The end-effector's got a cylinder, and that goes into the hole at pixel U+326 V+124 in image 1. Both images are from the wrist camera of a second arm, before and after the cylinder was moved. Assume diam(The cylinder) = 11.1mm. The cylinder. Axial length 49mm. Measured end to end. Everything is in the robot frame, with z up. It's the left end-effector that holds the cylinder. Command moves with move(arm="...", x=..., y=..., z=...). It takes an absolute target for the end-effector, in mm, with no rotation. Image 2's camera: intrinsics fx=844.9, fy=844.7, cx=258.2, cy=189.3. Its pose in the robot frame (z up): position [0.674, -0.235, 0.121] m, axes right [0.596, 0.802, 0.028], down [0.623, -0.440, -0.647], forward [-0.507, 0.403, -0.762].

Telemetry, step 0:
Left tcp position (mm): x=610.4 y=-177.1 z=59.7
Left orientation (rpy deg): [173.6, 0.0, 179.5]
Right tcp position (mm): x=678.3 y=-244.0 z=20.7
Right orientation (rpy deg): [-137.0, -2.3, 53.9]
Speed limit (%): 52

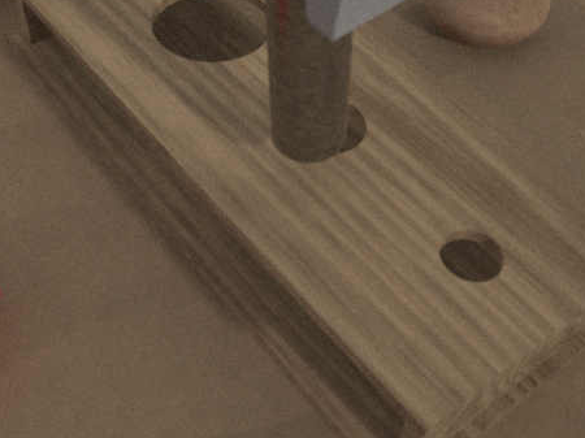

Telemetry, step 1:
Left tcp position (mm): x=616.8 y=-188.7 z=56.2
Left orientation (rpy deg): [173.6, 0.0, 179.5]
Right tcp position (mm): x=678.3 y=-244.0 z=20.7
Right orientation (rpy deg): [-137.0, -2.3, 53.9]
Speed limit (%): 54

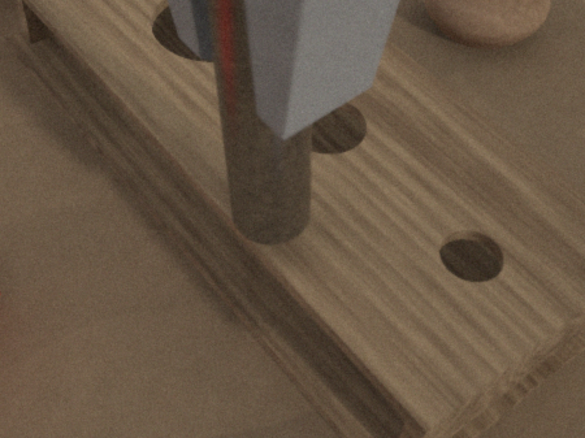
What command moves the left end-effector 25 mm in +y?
move(arm="left", x=616.8, y=-163.7, z=56.2)
